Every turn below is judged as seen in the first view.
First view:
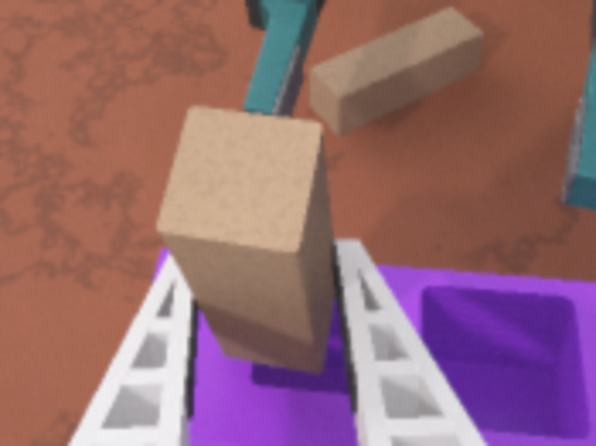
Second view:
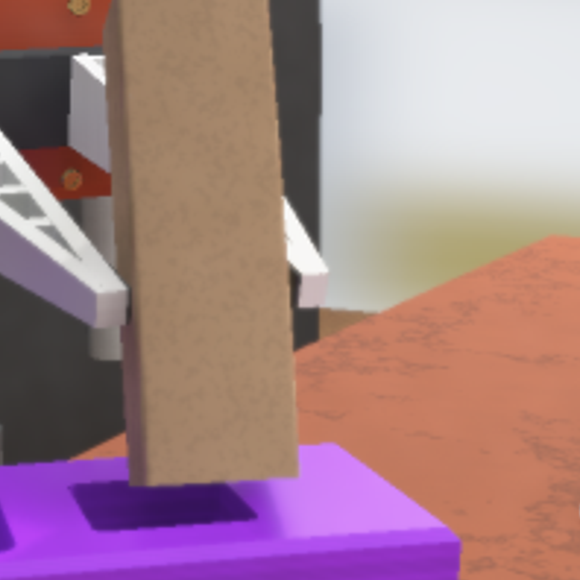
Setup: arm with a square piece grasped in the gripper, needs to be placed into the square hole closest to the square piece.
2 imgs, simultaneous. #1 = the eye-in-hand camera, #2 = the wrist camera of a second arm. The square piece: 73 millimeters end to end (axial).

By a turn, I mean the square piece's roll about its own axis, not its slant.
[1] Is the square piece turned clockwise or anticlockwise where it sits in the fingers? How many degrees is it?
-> clockwise, 13.5°
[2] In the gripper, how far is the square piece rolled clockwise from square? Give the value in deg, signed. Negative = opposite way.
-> 13.5
